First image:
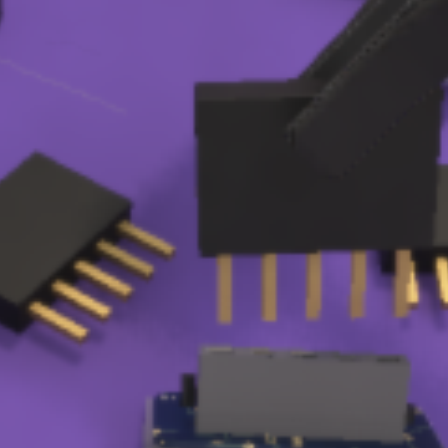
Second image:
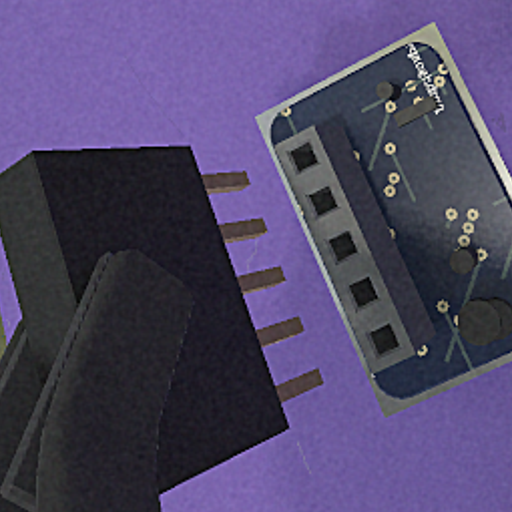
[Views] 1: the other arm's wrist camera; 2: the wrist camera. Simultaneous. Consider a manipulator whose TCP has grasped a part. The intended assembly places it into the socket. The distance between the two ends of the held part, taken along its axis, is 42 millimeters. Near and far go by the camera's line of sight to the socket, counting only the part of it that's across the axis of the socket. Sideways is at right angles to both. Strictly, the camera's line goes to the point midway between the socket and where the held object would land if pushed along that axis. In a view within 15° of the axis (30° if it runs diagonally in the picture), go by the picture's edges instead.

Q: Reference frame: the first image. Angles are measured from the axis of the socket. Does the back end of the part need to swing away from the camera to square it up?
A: Yes

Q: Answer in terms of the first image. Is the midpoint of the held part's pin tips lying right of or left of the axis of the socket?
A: Right

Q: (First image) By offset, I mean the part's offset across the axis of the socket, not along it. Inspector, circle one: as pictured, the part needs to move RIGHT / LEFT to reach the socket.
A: Left

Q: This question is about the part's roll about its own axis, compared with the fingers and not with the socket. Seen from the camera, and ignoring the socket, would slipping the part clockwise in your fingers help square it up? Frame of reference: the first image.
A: No

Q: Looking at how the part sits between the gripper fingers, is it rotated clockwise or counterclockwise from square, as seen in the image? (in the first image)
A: Clockwise

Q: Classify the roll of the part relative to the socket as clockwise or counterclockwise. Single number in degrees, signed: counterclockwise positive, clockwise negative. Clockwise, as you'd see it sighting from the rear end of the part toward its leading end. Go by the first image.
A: 0

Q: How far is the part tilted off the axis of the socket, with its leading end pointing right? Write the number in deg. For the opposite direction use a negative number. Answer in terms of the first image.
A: +4

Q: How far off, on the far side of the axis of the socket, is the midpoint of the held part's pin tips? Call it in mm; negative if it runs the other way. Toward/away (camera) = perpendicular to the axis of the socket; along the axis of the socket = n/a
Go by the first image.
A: -8

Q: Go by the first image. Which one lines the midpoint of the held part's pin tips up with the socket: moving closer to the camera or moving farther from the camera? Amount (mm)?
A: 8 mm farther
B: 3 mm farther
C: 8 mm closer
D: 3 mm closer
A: A
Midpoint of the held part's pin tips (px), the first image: [312, 316]
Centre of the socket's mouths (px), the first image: [304, 354]
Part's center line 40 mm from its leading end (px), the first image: [316, 96]
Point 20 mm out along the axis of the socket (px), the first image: [313, 248]
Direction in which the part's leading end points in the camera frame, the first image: [0.04, 0.80, 0.60]
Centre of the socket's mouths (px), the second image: [342, 246]
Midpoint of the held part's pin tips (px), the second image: [277, 276]
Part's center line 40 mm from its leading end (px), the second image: [65, 329]
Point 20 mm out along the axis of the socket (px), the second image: [297, 262]
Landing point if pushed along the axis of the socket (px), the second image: [298, 268]
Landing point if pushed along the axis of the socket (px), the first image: [308, 365]
